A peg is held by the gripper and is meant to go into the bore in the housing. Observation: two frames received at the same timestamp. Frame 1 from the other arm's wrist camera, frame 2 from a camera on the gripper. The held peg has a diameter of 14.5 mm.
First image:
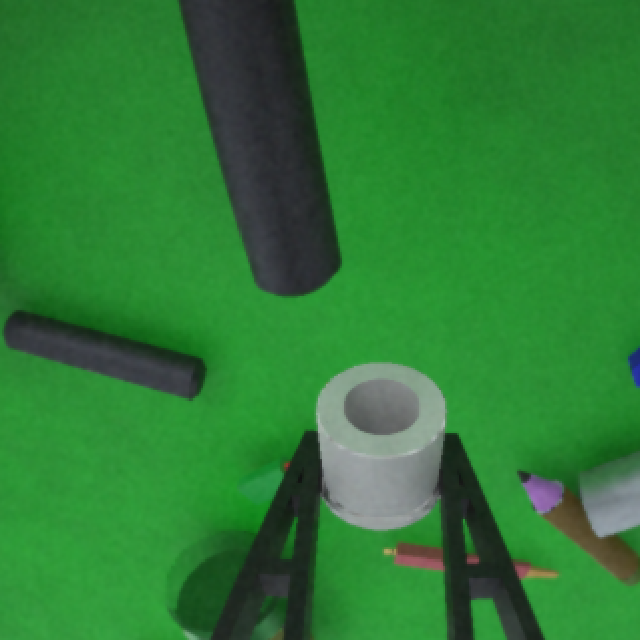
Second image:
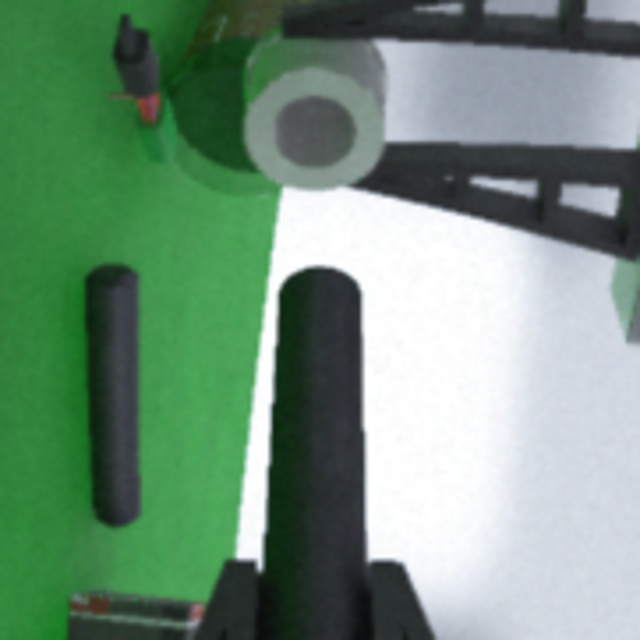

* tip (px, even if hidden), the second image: [320, 288]
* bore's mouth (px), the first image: [381, 405]
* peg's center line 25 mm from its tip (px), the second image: [317, 403]
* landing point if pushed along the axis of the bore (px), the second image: [321, 196]
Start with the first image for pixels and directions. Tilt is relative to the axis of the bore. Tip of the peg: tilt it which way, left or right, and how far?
8° to the left
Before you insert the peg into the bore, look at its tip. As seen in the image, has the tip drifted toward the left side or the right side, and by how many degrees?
The right side, 8 degrees
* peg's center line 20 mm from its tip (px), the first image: [272, 164]
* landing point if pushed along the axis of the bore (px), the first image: [312, 408]
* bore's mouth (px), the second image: [314, 132]
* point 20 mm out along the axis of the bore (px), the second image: [313, 185]
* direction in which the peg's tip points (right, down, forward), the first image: [0.09, 0.68, 0.73]
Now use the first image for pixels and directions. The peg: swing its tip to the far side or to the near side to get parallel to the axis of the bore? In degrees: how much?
far side, 1 deg
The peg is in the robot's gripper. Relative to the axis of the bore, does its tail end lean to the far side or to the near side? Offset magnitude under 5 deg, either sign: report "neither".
neither
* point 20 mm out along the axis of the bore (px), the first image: [383, 326]
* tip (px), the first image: [300, 278]
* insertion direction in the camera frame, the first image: [-0.05, 0.67, 0.74]
